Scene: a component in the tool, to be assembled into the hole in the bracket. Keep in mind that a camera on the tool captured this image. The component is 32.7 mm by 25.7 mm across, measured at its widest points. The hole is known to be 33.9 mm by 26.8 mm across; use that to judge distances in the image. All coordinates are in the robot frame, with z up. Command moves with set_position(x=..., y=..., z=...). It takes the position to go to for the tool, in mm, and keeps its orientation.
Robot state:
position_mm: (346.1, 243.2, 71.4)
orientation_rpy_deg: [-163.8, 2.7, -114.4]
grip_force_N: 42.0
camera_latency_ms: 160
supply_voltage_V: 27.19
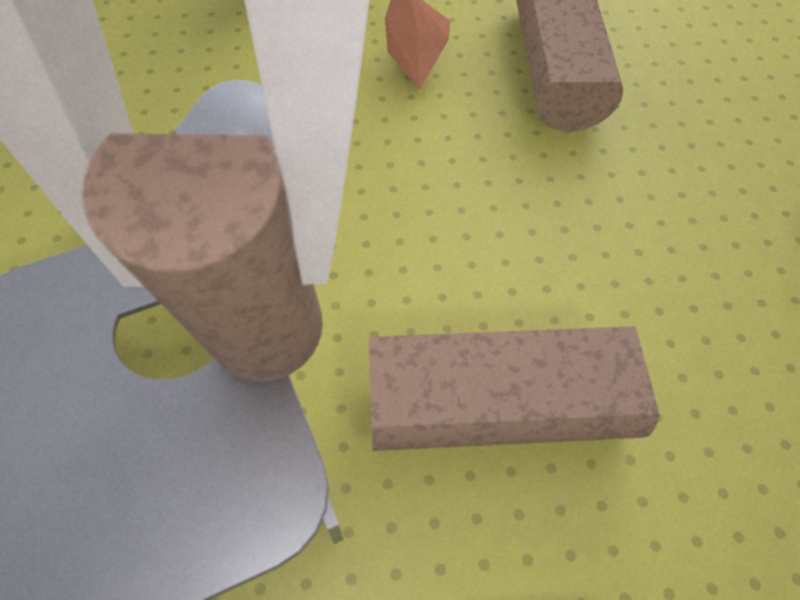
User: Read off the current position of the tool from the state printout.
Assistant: (346.1, 243.2, 71.4)
